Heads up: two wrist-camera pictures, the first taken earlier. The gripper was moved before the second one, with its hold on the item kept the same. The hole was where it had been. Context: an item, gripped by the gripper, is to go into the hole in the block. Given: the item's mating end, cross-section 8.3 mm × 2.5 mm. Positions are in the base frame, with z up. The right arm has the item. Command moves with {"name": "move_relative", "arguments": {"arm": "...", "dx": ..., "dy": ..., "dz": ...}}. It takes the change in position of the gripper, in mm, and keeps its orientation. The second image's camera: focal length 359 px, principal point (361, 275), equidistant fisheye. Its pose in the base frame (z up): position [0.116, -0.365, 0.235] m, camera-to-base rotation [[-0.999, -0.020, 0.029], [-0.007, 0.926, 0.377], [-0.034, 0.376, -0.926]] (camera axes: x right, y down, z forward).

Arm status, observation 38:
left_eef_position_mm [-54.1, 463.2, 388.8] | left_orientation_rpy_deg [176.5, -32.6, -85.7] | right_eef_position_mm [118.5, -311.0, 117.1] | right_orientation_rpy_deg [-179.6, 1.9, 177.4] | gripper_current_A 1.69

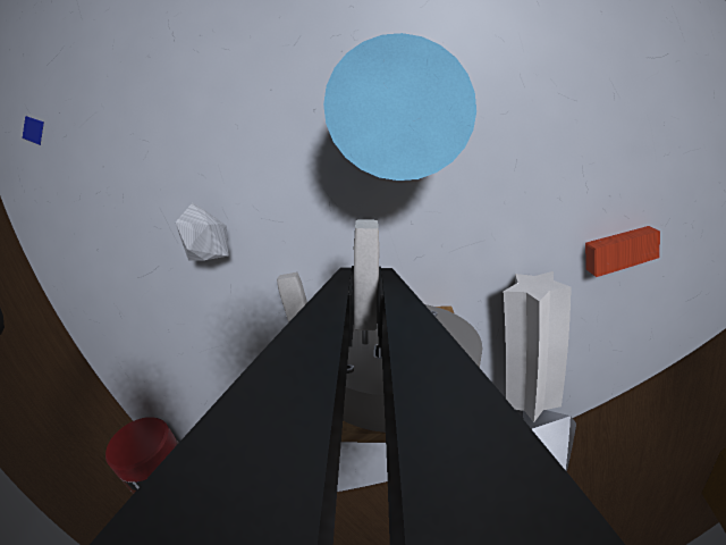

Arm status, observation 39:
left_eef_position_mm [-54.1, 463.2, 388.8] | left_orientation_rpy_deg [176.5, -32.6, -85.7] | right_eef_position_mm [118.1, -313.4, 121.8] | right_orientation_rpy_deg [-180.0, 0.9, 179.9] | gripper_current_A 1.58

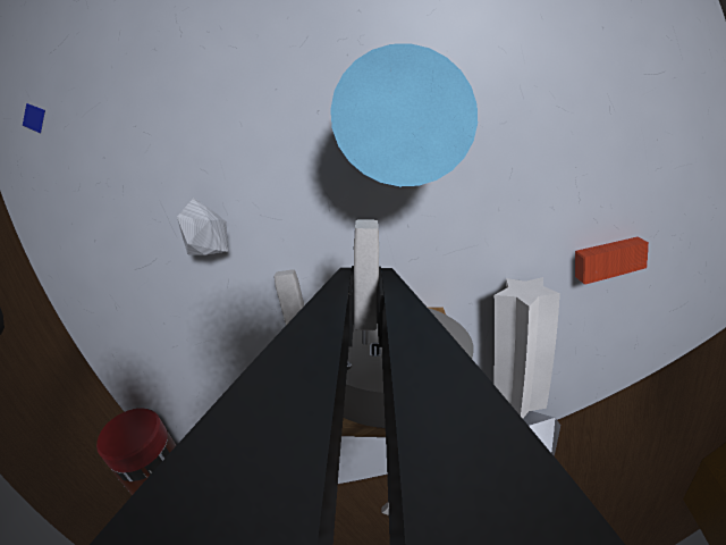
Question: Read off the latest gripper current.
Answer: 1.58 A
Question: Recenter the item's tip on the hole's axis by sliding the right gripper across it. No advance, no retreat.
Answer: {"name": "move_relative", "arguments": {"arm": "right", "dx": -3.8, "dy": 0.0, "dz": -6.1}}
